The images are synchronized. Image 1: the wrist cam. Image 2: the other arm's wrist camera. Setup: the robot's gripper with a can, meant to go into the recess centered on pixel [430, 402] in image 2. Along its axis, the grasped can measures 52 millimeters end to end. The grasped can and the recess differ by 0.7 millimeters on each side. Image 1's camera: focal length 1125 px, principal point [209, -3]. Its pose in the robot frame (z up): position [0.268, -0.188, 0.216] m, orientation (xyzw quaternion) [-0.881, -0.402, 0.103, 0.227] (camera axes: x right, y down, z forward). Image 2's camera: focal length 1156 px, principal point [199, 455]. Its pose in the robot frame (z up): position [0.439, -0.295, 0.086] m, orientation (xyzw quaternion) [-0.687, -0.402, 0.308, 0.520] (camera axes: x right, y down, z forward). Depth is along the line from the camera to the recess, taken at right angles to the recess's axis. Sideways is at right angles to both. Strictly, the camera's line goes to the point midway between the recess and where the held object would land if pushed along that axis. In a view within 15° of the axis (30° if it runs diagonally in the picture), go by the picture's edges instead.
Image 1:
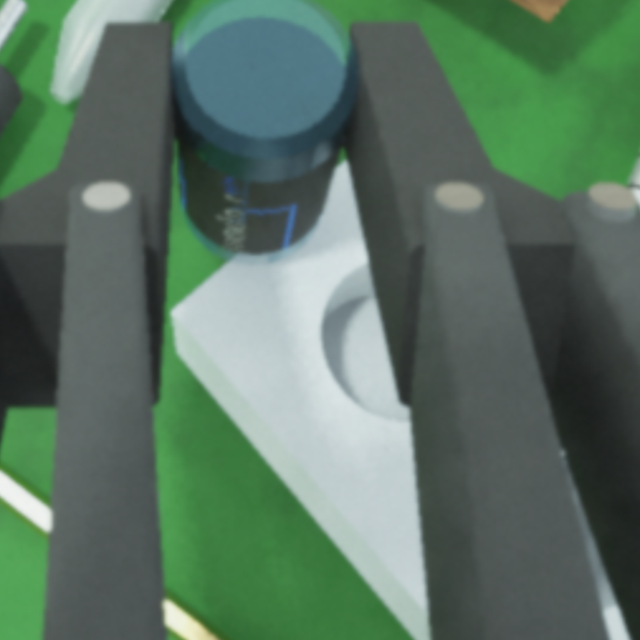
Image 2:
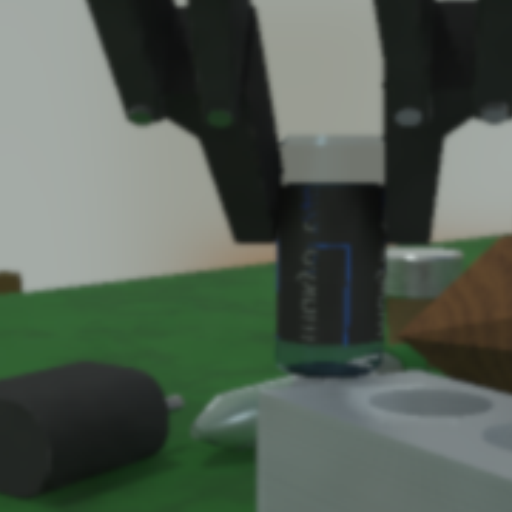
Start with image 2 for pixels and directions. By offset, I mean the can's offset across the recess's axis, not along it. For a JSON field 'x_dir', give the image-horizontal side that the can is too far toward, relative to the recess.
left
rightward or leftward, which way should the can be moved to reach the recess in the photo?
rightward
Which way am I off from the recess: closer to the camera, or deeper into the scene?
Deeper into the scene.
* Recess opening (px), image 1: [401, 337]
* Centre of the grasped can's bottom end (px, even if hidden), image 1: [252, 196]
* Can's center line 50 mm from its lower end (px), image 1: [264, 70]
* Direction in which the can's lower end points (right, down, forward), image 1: [0.00, 0.48, 0.88]
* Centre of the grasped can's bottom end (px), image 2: [328, 370]
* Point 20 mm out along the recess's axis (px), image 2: [435, 305]
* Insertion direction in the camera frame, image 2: [0.00, 0.96, 0.27]
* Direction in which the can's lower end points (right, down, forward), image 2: [0.00, 0.96, 0.27]
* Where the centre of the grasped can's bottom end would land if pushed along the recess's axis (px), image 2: [328, 375]
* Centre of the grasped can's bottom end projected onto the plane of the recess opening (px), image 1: [251, 199]
